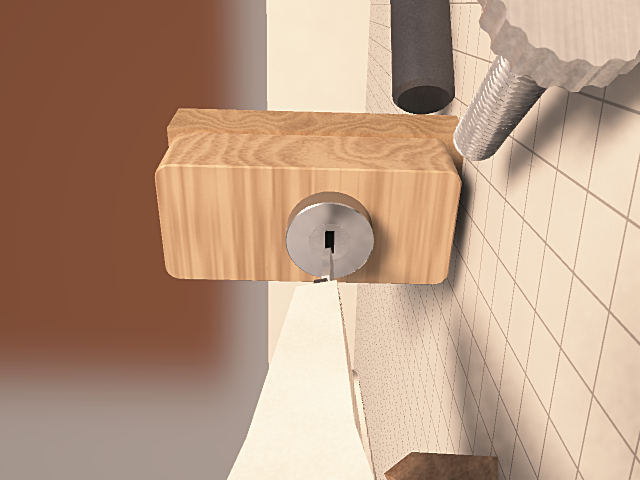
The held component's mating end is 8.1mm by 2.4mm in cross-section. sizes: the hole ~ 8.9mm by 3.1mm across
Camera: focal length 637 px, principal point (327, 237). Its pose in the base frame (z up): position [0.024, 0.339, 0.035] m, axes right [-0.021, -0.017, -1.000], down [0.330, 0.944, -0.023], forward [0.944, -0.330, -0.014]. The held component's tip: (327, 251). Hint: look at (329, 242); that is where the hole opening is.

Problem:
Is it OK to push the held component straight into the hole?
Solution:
No. Swing the held component's back end 2 deg closer to the camera, pivoting on its tip. Roll it 13 deg clockwise, as seen from its back end. Shift the held component 0.7 mm right and 0.7 mm farther from the camera. Then slide it straight in.
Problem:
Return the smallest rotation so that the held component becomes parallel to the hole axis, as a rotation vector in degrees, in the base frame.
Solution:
[0, 0, 2]
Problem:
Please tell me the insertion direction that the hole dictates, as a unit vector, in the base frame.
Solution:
[0.65, -0.76, 0.00]
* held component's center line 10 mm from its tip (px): (327, 269)
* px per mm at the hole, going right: 3.0
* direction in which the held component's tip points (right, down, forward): [0.00, -0.54, 0.84]
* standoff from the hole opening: 6.9 mm
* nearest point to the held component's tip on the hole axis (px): (329, 253)
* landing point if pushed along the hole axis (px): (327, 240)
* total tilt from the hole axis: 2 deg
